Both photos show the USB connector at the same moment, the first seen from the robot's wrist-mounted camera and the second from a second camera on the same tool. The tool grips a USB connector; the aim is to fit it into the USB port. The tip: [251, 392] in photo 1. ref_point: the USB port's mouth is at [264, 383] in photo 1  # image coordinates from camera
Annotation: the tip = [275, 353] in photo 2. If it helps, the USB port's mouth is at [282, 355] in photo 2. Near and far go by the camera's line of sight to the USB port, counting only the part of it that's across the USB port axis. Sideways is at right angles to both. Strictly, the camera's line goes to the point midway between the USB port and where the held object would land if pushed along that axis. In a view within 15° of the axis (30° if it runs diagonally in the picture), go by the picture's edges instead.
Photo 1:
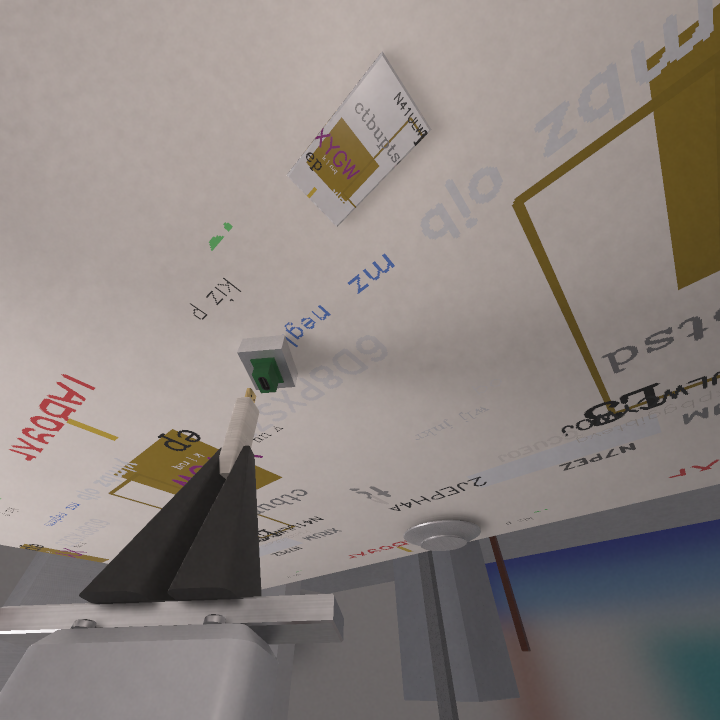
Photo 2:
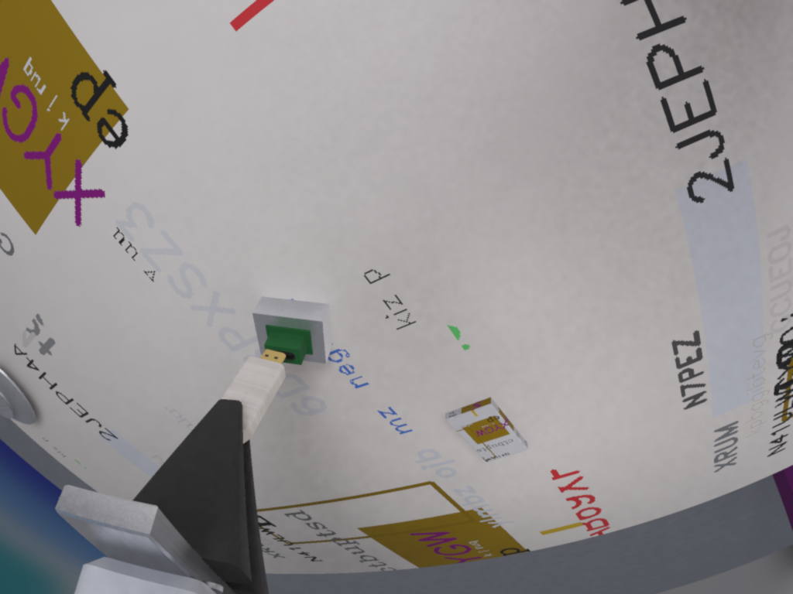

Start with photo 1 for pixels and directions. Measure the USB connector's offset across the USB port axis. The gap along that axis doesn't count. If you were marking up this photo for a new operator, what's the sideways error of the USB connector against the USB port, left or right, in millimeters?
Left, 5 mm
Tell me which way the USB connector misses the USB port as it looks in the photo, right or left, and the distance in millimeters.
Left, 5 millimeters
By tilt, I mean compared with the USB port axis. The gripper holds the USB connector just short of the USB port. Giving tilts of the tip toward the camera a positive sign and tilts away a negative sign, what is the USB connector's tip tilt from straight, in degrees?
+6°
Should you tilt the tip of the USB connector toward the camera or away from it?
away
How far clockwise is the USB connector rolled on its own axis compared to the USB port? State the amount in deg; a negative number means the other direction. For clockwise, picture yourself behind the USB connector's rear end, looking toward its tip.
0
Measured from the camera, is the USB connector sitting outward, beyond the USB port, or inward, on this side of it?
Outward
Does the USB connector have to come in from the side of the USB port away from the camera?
Yes
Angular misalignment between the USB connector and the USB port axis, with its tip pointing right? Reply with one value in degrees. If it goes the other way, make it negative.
-2
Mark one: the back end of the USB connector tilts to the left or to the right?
right
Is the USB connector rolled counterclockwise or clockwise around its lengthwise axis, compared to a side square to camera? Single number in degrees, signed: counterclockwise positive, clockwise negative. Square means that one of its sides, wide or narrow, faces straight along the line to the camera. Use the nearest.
28
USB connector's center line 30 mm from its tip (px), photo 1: [236, 451]
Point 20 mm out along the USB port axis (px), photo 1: [255, 416]
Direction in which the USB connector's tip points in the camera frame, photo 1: [0.00, -0.78, 0.63]
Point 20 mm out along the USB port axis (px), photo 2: [265, 395]
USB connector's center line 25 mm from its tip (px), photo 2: [244, 403]
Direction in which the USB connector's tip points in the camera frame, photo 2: [0.23, -0.56, 0.80]
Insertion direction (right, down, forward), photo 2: [0.12, -0.60, 0.79]
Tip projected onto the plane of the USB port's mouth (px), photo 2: [279, 344]
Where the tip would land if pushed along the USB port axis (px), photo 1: [253, 385]
